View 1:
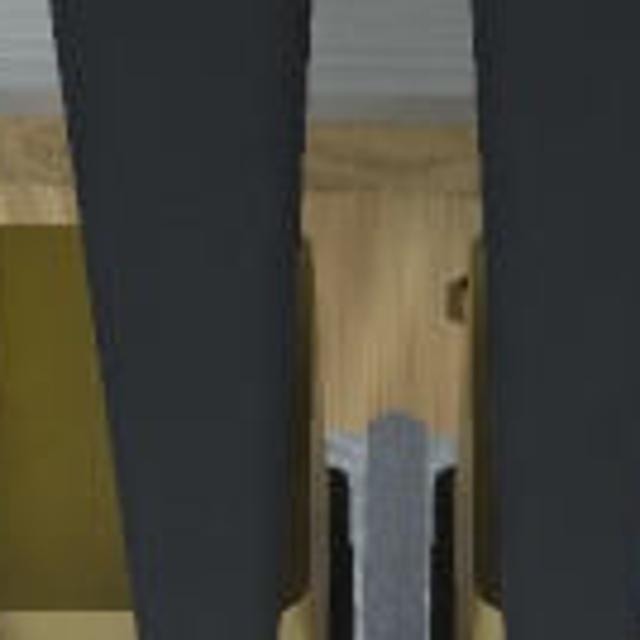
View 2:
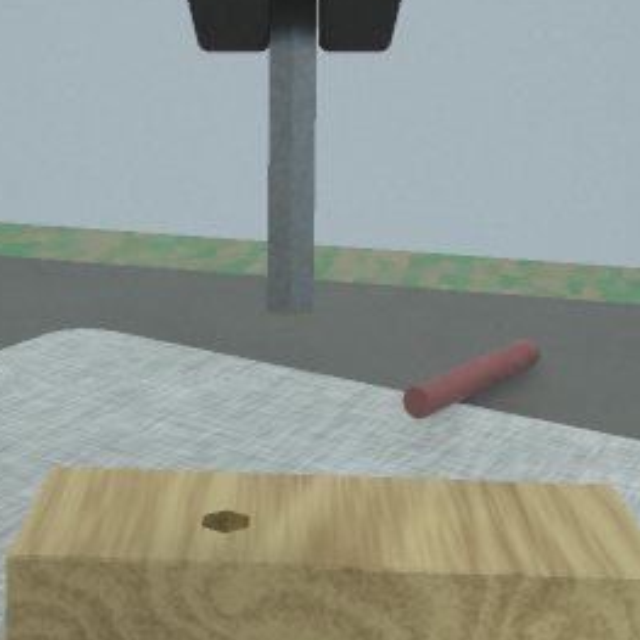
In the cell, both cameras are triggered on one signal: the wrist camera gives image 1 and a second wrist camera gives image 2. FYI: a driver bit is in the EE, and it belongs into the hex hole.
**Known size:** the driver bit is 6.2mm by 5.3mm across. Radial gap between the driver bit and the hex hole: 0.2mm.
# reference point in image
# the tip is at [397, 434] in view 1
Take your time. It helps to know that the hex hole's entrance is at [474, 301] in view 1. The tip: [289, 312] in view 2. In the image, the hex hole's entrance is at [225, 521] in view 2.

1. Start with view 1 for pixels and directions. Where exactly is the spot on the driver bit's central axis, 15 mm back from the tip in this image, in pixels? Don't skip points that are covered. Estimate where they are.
[395, 550]

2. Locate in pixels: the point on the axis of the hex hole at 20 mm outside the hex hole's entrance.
[472, 421]

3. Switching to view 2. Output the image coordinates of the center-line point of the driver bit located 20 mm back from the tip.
[291, 141]

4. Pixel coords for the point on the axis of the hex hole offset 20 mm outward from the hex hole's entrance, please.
[230, 364]

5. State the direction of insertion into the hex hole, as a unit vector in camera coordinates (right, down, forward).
[-0.03, 0.99, 0.15]

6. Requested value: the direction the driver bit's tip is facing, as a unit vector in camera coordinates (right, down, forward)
[-0.01, 1.00, 0.09]

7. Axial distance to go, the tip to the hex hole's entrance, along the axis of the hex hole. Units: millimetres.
28 mm

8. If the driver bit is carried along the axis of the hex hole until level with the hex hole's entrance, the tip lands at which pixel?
[282, 537]

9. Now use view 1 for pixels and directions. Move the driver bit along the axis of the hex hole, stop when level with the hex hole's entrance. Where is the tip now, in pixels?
[406, 263]

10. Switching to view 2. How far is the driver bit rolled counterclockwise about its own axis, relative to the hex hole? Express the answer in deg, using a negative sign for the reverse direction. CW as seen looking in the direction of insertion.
0

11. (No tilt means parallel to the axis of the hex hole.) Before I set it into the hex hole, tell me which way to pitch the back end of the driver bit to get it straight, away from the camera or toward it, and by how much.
Toward the camera by 4°

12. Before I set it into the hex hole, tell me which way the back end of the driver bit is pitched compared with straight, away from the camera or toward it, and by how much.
Away from the camera by 4°

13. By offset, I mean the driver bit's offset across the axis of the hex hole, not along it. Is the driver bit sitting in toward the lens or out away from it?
in

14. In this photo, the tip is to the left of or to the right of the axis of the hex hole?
Right

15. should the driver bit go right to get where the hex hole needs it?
no

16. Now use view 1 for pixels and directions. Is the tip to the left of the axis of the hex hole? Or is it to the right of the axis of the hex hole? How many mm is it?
Left, 7 mm

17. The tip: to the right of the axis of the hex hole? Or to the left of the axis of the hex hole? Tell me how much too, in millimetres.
Left, 7 mm
